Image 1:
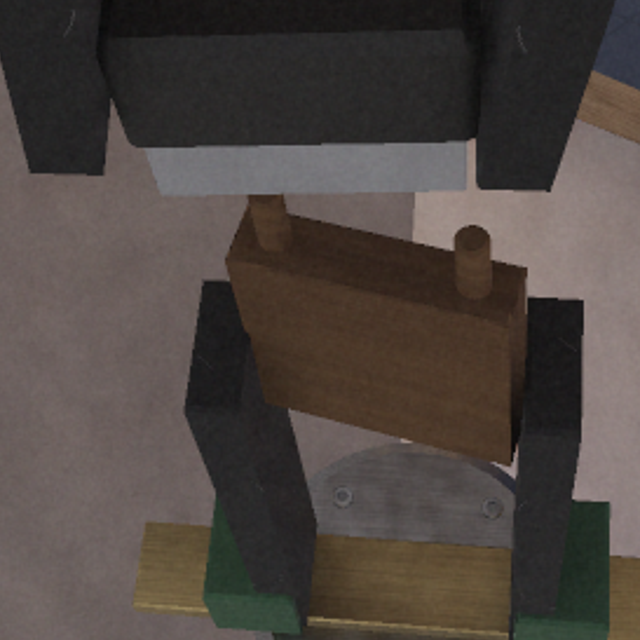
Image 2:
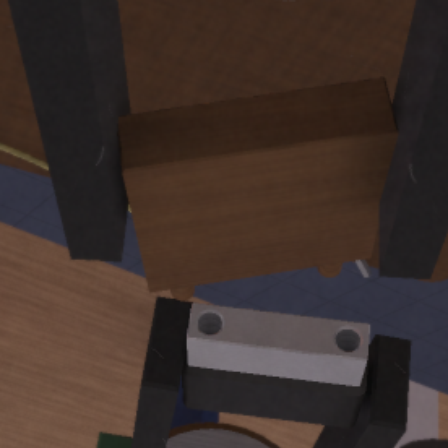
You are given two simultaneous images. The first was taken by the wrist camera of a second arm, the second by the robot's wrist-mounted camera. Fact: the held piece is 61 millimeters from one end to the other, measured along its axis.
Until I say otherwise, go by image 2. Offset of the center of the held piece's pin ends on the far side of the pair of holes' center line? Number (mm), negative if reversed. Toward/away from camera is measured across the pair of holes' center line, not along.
1.9

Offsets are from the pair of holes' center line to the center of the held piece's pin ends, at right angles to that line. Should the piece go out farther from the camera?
No

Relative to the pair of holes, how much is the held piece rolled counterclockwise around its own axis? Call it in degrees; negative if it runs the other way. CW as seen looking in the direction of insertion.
16

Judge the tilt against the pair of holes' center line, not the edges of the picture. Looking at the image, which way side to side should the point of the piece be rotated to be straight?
Left

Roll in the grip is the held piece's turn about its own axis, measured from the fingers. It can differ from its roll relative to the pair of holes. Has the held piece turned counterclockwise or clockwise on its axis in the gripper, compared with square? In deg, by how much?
12° counterclockwise

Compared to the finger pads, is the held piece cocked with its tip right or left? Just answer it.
right

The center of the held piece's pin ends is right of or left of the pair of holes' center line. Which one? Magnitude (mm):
5.7 mm left

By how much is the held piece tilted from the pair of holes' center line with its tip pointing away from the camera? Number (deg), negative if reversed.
6

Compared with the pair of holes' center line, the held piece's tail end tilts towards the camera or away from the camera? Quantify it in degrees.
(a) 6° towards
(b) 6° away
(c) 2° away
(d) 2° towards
a
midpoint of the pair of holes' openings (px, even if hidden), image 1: (313, 163)
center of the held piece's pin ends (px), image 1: (366, 214)
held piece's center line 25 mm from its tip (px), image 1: (379, 304)
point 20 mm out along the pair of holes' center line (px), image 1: (325, 231)
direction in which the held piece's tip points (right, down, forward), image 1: [-0.11, -0.58, -0.81]
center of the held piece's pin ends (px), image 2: (256, 278)
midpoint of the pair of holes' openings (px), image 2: (278, 330)
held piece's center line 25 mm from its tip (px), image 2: (256, 224)
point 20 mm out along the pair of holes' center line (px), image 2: (284, 285)
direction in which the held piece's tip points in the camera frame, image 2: [0.01, 0.41, 0.91]
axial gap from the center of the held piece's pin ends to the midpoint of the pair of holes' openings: 18.4 mm
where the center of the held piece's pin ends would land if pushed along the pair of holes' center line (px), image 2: (253, 320)
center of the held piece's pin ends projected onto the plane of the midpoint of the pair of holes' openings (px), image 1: (358, 150)

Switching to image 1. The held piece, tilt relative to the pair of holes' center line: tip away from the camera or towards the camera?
away

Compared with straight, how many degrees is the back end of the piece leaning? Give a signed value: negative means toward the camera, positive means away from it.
-6°
